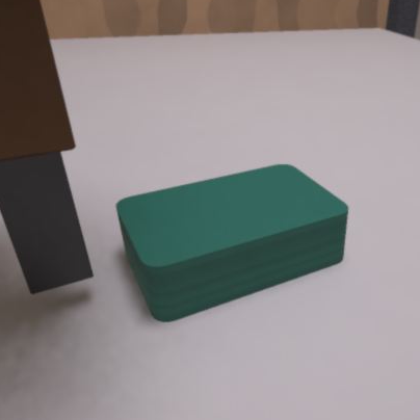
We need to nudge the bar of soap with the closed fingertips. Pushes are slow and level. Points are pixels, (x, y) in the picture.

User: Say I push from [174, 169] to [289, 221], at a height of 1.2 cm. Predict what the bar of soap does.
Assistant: It slides, and turns clockwise by about 30° (seen from above).

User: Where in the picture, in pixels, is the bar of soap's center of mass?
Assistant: [233, 230]

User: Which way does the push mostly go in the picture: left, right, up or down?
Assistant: right
